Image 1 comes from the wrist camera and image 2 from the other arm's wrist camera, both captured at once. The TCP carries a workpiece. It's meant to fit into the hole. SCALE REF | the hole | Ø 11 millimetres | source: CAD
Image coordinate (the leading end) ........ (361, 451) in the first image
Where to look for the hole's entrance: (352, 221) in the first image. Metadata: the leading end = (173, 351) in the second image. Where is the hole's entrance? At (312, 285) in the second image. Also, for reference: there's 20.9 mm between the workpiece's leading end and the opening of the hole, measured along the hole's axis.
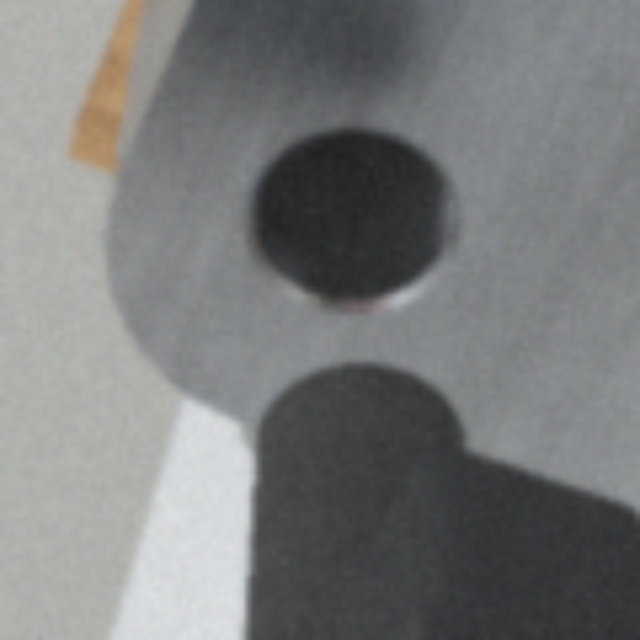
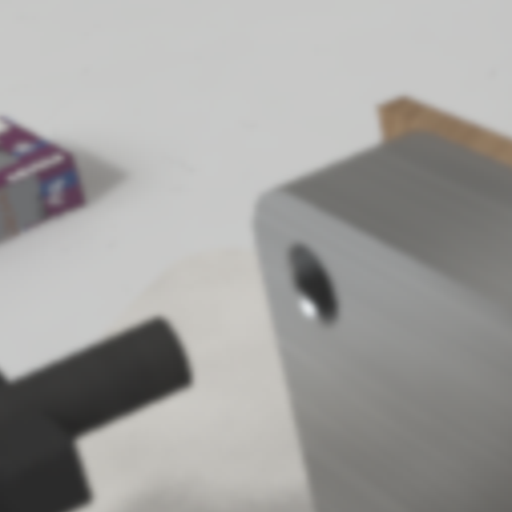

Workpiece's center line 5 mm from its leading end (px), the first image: (361, 519)
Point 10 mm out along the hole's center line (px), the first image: (354, 324)
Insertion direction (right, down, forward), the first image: [0.00, -0.40, 0.92]
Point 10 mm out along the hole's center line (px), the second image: (246, 315)
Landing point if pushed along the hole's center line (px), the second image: (314, 287)
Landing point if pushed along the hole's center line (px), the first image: (357, 219)
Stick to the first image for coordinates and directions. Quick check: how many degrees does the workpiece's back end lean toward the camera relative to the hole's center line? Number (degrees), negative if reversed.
0
